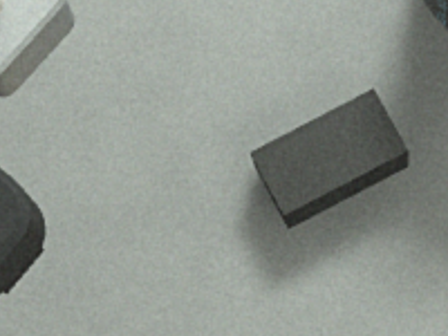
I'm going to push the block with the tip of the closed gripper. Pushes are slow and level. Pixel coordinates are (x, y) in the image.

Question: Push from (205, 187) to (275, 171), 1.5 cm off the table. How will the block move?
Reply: It slides along with almost no turn.
